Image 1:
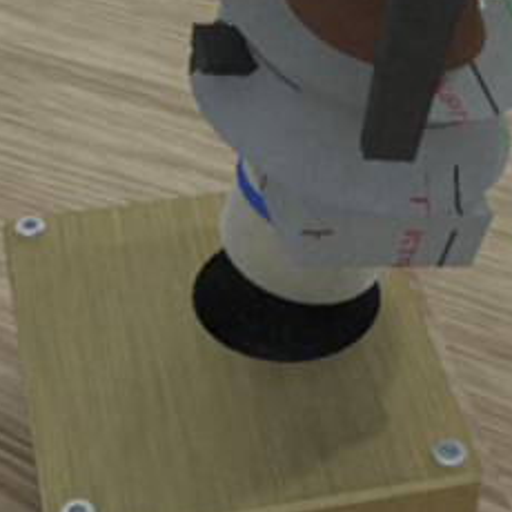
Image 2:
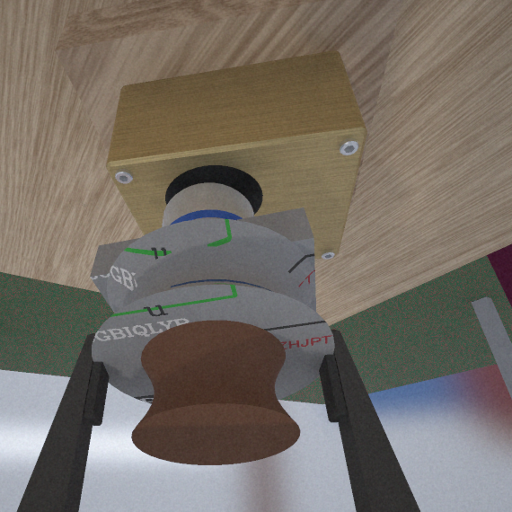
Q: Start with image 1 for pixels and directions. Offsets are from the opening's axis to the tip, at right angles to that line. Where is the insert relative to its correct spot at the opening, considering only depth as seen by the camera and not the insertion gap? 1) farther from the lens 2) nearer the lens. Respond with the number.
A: 1
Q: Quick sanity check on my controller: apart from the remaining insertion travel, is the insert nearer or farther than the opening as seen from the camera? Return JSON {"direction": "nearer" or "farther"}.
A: {"direction": "farther"}
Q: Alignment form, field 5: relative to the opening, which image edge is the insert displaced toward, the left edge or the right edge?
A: Right edge
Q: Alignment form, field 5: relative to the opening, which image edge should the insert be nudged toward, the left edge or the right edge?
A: Left edge
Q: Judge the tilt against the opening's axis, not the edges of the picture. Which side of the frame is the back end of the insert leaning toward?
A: Right
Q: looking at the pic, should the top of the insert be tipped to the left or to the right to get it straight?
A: left
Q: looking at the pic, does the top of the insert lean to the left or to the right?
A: right
